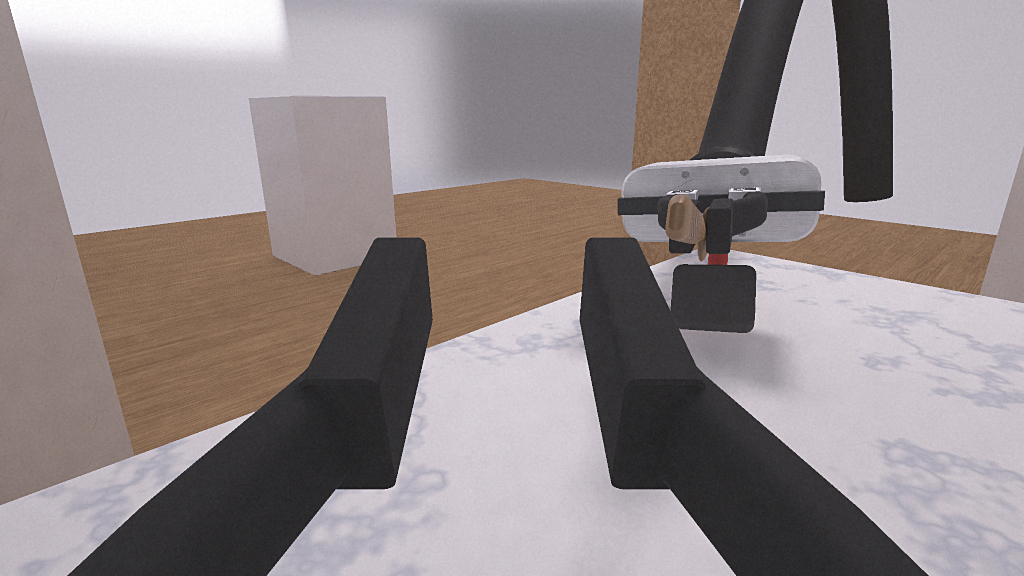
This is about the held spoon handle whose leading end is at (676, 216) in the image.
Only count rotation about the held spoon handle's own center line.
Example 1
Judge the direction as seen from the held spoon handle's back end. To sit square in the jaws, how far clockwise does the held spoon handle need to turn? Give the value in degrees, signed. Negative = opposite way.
6
